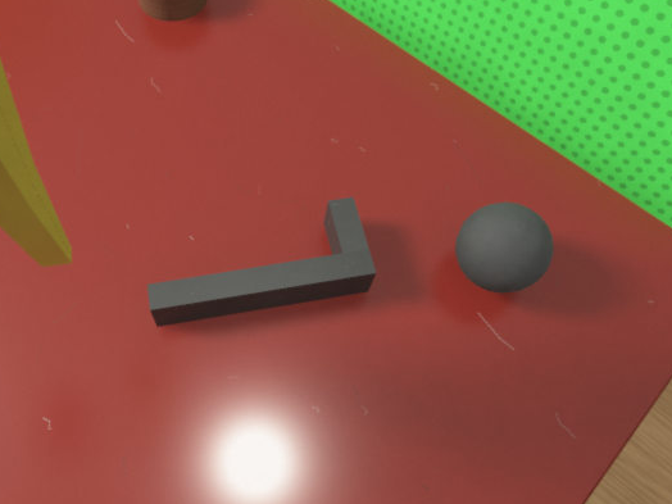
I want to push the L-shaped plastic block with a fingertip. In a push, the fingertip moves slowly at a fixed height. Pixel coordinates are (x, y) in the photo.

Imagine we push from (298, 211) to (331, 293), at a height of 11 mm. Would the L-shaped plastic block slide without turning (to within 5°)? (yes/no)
no
